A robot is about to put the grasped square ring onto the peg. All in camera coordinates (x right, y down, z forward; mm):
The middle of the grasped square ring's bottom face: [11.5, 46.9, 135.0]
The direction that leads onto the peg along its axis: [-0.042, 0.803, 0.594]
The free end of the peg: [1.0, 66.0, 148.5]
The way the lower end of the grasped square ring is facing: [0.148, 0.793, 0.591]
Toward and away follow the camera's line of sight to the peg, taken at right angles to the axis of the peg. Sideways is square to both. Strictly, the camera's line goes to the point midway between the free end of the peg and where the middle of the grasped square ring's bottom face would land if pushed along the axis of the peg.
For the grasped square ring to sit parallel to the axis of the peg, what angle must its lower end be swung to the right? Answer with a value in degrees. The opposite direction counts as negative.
-11
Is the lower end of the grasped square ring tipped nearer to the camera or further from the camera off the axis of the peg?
further
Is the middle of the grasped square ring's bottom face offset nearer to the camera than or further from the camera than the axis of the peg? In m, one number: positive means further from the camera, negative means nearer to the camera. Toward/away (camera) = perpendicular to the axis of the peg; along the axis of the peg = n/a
0.002
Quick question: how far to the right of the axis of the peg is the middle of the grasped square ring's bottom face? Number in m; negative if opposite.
0.009
